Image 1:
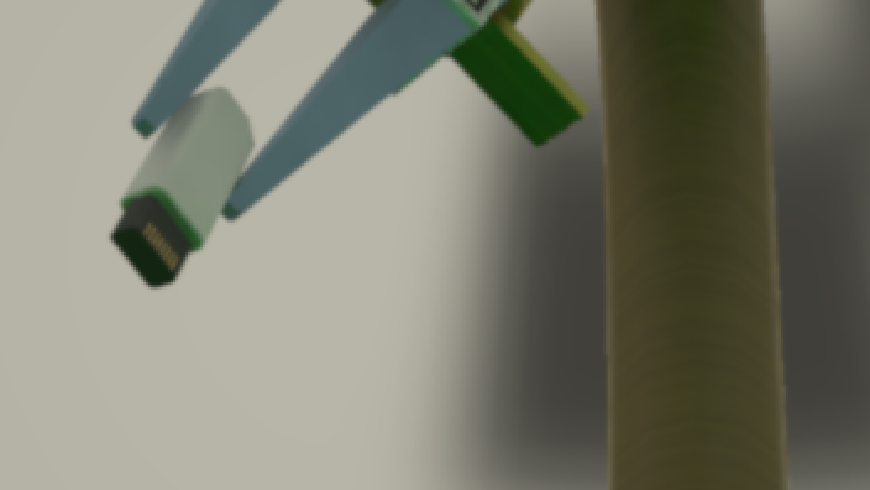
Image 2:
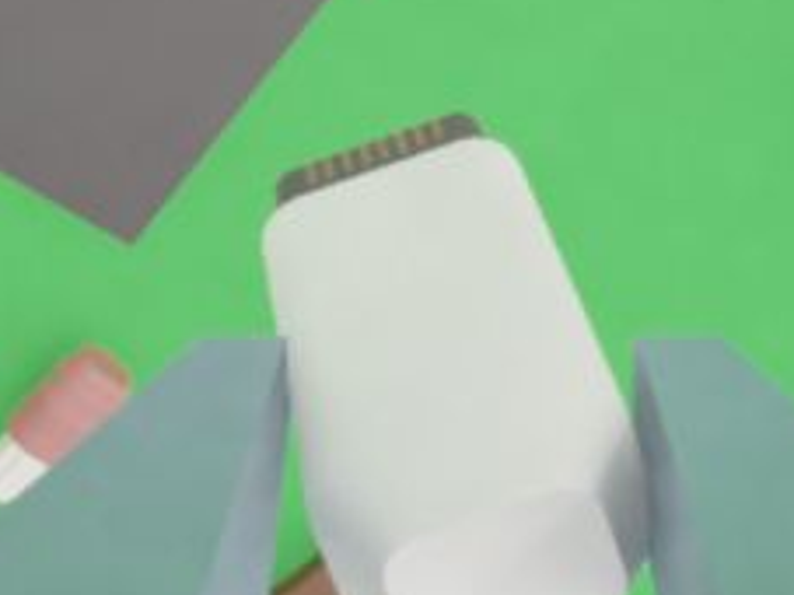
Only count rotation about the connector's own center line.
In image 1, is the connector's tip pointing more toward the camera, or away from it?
toward
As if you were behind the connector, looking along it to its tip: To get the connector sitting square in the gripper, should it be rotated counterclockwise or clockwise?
clockwise
